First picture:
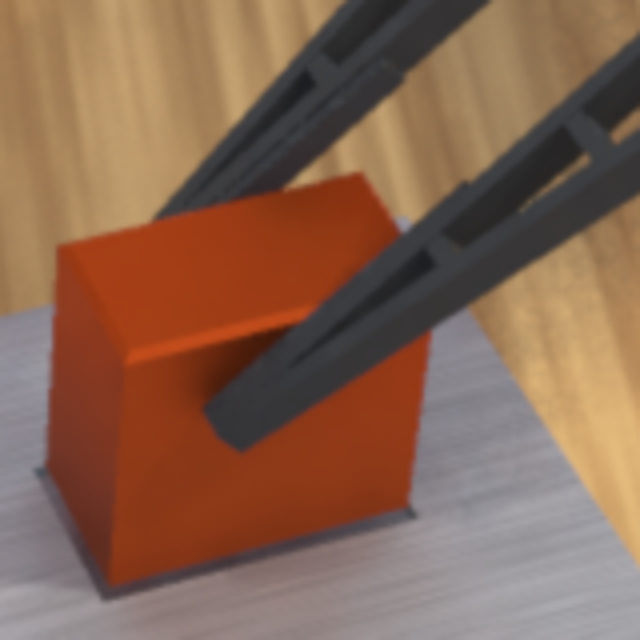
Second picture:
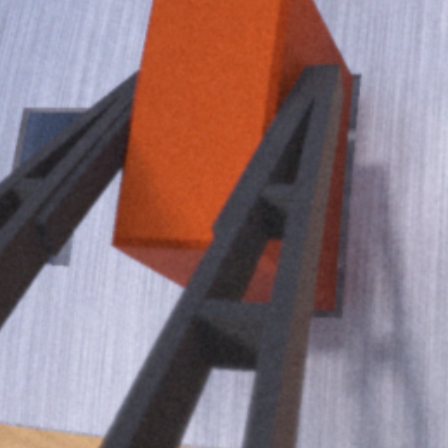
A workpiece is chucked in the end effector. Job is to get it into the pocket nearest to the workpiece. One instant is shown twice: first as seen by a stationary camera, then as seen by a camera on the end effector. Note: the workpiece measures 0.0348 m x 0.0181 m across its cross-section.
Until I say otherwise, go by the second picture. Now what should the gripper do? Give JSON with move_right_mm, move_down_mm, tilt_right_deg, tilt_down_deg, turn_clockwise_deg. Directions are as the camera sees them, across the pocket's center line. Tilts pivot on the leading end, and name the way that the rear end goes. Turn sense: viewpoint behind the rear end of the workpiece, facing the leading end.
{"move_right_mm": 0.0, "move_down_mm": -0.1, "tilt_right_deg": 0, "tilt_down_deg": 0, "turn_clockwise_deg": 0}
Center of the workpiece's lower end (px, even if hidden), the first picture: [225, 491]
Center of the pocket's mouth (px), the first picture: [224, 493]
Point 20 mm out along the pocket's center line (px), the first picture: [236, 363]
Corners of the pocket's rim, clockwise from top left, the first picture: [32, 468], [339, 388], [419, 518], [103, 603]
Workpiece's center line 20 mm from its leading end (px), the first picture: [237, 362]
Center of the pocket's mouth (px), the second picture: [285, 190]
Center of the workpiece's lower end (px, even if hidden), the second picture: [284, 190]
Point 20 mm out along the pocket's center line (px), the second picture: [241, 143]
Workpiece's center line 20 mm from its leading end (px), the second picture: [241, 143]
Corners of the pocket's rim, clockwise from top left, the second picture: [237, 74], [361, 74], [342, 318], [208, 312]
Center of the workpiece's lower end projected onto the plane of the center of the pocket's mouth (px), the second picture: [285, 191]
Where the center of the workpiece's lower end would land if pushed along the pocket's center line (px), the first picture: [225, 492]
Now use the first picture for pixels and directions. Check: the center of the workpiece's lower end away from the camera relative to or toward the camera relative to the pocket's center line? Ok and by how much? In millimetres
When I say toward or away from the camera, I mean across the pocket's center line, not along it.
0 mm
